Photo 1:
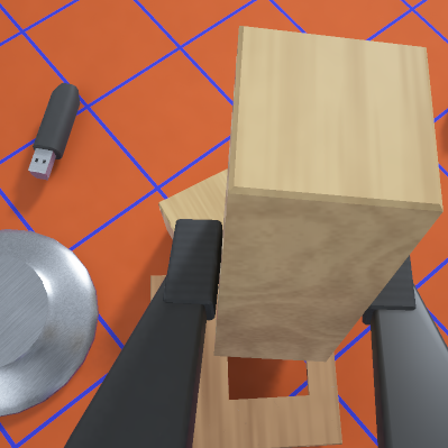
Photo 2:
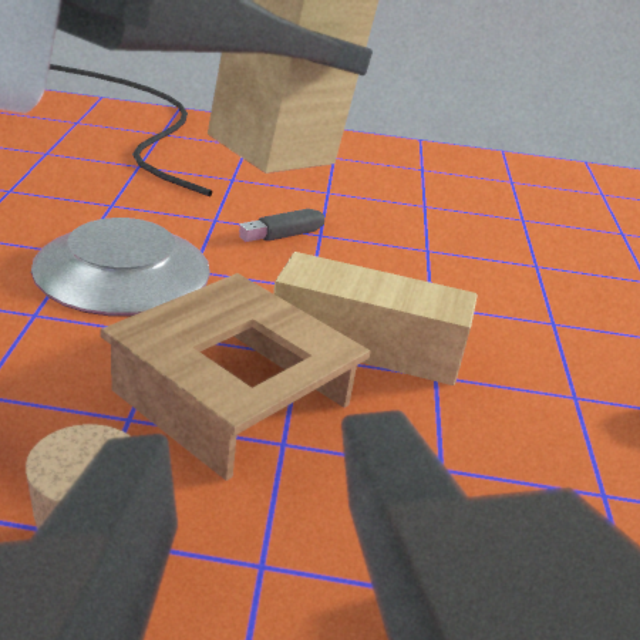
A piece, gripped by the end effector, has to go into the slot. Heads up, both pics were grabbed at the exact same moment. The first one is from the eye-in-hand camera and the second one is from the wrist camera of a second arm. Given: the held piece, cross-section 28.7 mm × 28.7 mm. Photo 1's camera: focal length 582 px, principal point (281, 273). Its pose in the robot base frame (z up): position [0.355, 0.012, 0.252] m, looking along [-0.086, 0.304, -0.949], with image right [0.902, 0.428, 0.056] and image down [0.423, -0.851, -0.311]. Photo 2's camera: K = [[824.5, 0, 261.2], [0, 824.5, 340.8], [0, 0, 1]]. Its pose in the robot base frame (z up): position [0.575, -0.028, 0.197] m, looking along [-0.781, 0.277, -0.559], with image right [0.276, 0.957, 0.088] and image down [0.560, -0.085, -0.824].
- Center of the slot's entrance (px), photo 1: (267, 357)
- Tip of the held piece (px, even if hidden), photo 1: (271, 306)
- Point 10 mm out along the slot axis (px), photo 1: (267, 352)
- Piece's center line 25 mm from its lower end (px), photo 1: (284, 269)
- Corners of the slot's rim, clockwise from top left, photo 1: (225, 320), (303, 317), (309, 395), (228, 400)
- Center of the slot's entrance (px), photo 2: (252, 351)
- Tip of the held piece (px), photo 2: (270, 150)
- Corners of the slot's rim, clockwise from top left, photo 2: (192, 347), (252, 318), (312, 355), (252, 388)
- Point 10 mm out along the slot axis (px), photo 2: (254, 328)
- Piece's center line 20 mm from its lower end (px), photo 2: (284, 87)
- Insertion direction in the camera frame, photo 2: [-0.09, 0.82, 0.56]
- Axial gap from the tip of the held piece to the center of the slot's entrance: 75.3 mm
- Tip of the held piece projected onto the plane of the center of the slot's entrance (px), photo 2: (251, 349)
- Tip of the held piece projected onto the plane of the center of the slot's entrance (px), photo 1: (263, 356)
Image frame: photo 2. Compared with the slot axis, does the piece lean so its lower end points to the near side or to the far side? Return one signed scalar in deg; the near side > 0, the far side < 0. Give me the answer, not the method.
+0.5
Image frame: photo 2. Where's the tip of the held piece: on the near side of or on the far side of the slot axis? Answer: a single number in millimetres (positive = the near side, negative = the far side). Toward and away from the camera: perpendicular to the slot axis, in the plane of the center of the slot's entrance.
-1.1
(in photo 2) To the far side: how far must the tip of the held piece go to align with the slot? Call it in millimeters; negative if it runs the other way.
-1.1
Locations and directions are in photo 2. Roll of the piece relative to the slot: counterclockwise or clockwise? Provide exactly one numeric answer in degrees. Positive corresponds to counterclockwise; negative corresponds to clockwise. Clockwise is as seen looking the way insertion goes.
-5.3
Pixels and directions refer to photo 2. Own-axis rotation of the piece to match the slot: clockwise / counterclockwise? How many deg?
5.3° counterclockwise
